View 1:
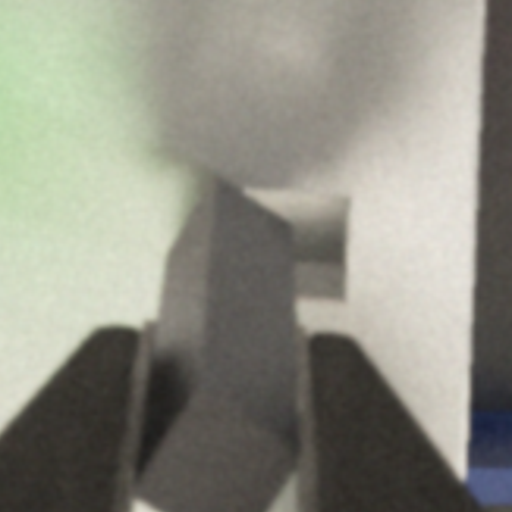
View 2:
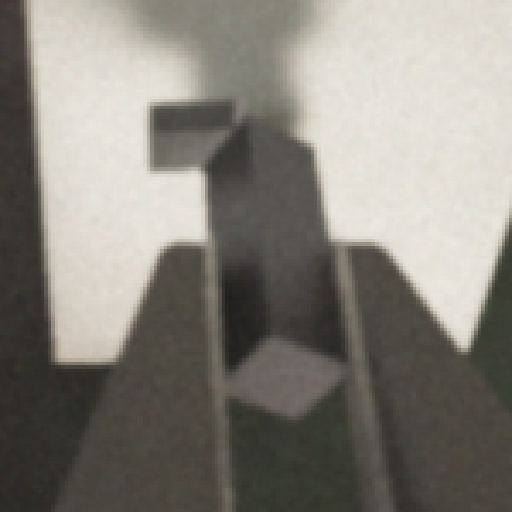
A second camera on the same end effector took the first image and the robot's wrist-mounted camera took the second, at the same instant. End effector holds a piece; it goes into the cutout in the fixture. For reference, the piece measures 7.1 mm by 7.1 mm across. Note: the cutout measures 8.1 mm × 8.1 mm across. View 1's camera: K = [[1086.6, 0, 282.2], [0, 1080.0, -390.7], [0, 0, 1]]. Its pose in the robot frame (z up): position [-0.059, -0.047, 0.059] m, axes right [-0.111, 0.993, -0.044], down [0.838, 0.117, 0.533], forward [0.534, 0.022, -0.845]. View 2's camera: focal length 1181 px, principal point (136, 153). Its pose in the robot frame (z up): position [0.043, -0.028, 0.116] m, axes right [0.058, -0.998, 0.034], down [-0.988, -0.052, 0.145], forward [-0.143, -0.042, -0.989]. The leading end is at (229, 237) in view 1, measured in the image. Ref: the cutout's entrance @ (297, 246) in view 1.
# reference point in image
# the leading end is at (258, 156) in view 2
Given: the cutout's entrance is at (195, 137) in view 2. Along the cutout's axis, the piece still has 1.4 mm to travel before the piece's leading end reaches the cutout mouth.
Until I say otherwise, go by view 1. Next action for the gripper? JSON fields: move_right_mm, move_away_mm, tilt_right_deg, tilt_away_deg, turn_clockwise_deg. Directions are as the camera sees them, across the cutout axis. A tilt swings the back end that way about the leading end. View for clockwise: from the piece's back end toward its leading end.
{"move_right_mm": 5.4, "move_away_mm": 1.1, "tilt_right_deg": -2, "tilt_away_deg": -1, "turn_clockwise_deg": -30}

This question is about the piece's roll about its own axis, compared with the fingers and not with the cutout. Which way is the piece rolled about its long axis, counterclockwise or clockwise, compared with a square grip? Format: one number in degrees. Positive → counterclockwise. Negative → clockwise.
-30
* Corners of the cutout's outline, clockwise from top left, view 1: (249, 191), (351, 197), (346, 302), (243, 296)
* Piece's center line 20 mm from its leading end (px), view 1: (219, 423)
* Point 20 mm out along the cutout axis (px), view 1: (296, 424)
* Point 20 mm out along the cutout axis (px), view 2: (216, 318)
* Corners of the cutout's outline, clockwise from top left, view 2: (149, 103), (245, 101), (239, 170), (148, 172)
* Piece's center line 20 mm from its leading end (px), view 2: (278, 336)
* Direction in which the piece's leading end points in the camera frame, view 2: [0.00, -0.67, 0.74]
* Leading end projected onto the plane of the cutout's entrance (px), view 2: (256, 145)
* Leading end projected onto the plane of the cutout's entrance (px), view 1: (230, 227)
